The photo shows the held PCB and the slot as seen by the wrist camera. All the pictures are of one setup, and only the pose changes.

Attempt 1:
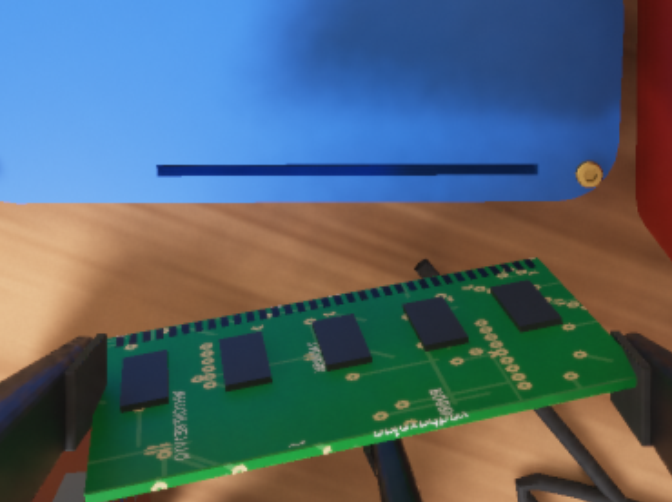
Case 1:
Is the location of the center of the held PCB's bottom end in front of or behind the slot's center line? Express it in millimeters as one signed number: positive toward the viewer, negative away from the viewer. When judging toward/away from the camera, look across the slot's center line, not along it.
-12.3
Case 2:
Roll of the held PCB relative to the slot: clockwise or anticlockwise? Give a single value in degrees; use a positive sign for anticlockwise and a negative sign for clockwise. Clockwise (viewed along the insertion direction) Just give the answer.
6
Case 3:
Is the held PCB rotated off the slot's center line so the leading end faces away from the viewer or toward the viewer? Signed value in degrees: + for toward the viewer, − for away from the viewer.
-1
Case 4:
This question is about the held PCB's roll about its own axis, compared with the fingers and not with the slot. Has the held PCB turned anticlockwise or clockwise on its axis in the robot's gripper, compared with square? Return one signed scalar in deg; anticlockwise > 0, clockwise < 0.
6
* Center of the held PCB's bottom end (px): (327, 300)
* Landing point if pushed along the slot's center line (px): (332, 231)
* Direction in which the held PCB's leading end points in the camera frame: [-0.20, -0.17, 0.97]

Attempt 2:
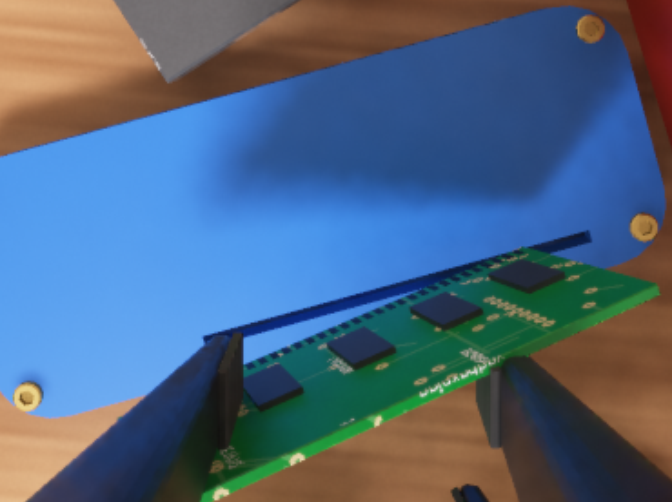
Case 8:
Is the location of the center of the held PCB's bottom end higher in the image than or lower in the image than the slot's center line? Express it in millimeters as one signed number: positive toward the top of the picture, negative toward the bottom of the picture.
-2.0
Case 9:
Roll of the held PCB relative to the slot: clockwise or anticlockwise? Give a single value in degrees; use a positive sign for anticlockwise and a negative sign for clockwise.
3
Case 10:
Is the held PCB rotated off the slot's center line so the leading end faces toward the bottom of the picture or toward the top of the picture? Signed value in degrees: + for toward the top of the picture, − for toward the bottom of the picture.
-4
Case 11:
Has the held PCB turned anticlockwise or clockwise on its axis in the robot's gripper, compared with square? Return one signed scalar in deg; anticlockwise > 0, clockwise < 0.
19
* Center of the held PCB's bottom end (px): (334, 331)
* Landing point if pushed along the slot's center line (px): (336, 300)
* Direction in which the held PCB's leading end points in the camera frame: [-0.31, 0.07, 0.95]

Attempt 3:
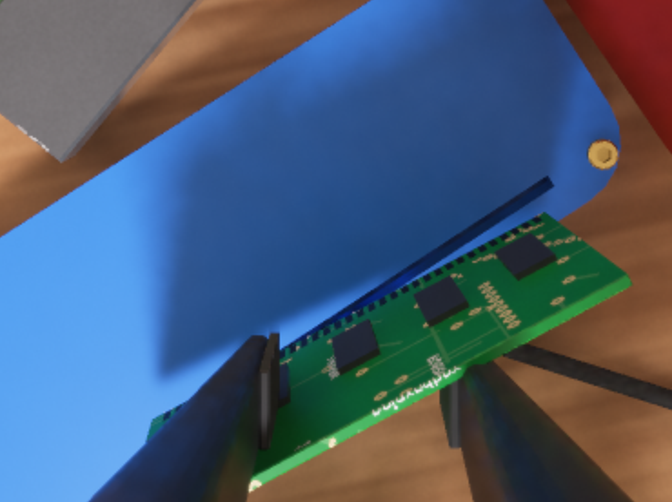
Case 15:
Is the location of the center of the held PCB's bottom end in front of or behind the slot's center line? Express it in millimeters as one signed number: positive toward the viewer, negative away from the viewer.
-1.6
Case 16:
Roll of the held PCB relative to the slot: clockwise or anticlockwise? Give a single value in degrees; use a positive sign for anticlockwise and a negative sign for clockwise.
-6
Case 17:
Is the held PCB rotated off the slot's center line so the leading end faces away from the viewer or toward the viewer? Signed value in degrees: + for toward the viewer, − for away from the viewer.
1
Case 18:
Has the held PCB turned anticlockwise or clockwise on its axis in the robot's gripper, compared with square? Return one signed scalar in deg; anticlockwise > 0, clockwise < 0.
27
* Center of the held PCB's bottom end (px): (353, 317)
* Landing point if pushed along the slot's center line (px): (352, 311)
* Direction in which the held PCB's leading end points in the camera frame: [-0.10, -0.03, 0.99]
